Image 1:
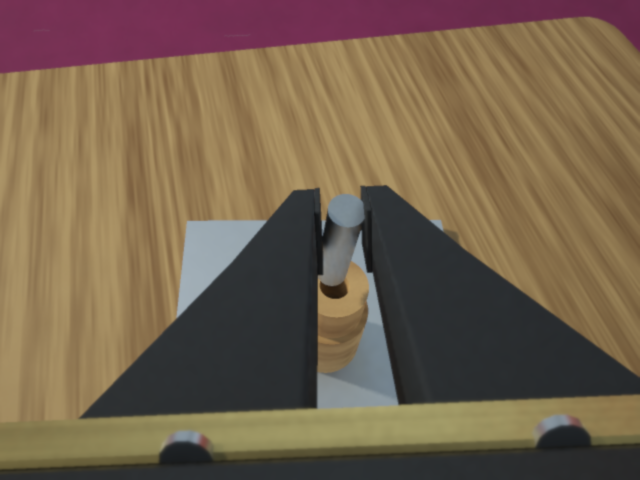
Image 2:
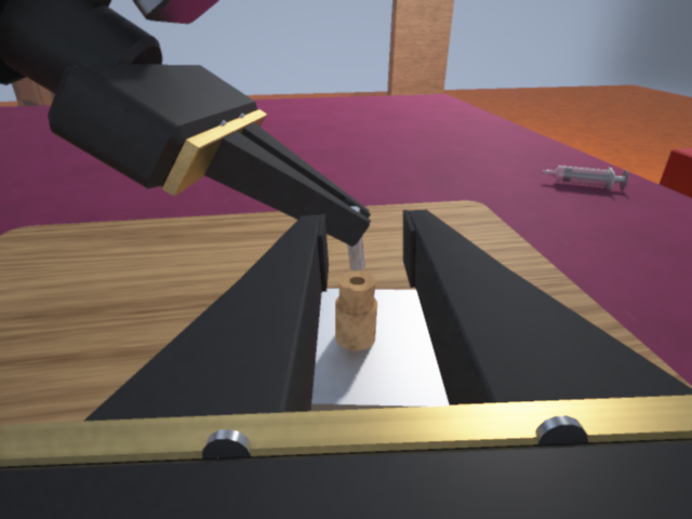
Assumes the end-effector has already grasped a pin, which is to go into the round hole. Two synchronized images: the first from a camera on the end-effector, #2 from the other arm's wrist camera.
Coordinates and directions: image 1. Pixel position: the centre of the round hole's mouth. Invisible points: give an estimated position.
(334, 285)

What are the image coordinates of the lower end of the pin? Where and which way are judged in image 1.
(331, 271)

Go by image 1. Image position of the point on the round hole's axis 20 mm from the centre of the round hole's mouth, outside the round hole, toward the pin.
(341, 248)

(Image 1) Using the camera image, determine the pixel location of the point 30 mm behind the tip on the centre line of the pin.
(344, 220)

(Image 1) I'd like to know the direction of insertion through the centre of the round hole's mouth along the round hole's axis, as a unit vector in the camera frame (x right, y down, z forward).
[-0.07, 0.56, 0.83]

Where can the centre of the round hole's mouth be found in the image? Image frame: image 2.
(357, 280)

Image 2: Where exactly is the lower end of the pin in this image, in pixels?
(357, 266)

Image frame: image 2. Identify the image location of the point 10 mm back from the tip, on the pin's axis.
(355, 251)

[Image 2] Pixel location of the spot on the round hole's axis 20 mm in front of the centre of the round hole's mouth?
(358, 249)

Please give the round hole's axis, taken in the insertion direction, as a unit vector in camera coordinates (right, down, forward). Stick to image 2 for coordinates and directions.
[-0.01, 0.87, 0.49]

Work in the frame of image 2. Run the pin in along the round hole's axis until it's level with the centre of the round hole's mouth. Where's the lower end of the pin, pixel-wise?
(357, 279)

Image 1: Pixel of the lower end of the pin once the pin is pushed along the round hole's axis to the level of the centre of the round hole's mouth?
(329, 285)

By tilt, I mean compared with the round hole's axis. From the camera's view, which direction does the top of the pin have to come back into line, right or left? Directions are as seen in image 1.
Left

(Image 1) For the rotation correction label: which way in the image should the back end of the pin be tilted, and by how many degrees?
Left, 2°

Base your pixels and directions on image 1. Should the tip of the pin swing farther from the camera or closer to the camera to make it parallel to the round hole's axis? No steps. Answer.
closer

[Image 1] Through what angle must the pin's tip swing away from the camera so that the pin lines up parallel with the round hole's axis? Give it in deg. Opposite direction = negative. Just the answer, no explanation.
-7

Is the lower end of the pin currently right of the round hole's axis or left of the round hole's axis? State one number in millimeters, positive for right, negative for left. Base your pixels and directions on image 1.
-1.6

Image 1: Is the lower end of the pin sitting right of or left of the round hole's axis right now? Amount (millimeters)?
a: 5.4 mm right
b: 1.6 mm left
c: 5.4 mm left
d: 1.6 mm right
b
